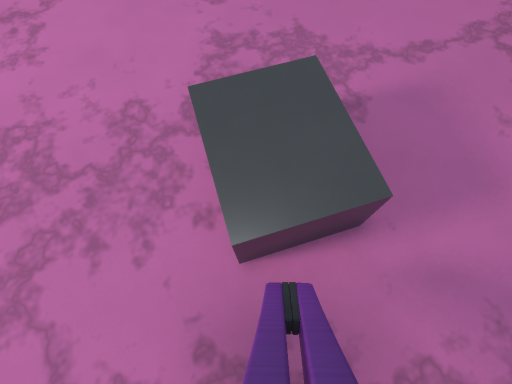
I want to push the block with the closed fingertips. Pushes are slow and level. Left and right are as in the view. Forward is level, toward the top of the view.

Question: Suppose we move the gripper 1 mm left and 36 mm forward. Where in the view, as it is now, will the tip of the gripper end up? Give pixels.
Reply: (281, 197)

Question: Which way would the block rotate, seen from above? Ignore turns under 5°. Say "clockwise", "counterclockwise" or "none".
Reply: none
